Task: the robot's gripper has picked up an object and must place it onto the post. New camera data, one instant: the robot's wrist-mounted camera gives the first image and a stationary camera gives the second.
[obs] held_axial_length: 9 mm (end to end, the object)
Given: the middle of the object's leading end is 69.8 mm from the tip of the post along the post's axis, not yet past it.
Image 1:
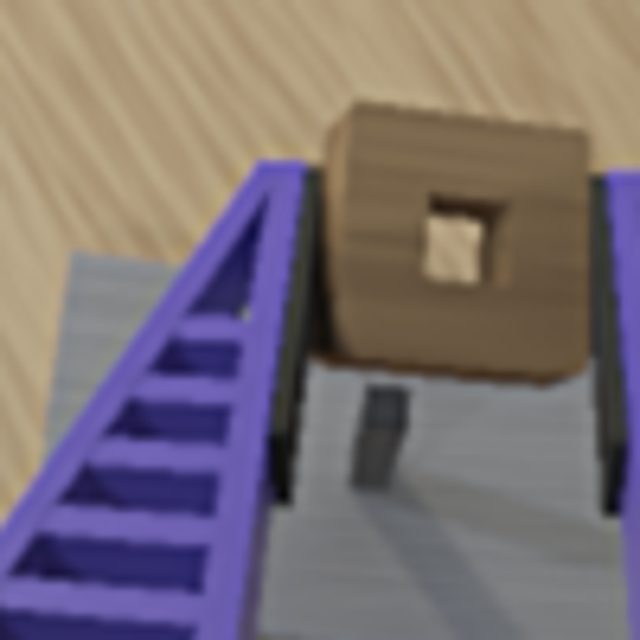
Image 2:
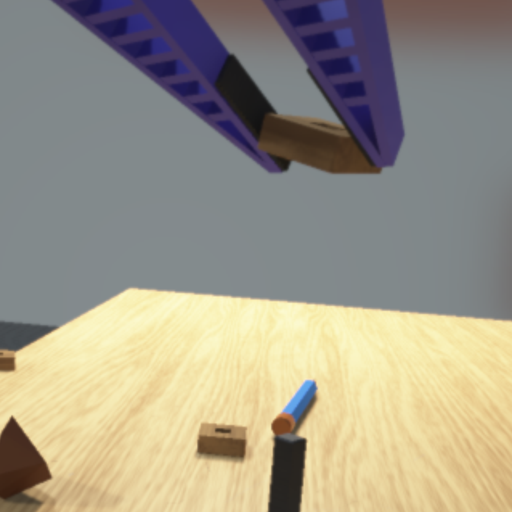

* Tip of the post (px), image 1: [386, 406]
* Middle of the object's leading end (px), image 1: [438, 258]
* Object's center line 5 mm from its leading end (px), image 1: [456, 247]
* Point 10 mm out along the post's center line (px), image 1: [391, 390]
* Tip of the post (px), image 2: [290, 436]
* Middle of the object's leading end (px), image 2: [319, 161]
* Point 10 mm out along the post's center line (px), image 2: [294, 398]
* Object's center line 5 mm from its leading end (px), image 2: [324, 141]
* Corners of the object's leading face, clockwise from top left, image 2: [255, 148], [308, 150], [382, 174], [331, 173]
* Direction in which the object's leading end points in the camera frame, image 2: [-0.20, 0.93, 0.32]
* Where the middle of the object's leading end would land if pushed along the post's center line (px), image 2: [294, 437]
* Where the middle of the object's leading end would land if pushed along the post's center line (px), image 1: [393, 403]

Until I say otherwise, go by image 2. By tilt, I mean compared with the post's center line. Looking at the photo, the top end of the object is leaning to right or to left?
right

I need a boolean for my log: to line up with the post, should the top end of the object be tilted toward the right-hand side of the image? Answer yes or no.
no

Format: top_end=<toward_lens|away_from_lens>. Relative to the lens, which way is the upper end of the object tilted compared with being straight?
top_end=toward_lens

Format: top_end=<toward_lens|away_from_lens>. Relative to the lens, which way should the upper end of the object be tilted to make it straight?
top_end=away_from_lens

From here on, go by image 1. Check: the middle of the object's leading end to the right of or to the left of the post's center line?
Right

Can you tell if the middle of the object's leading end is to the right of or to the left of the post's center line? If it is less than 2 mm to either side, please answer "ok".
ok
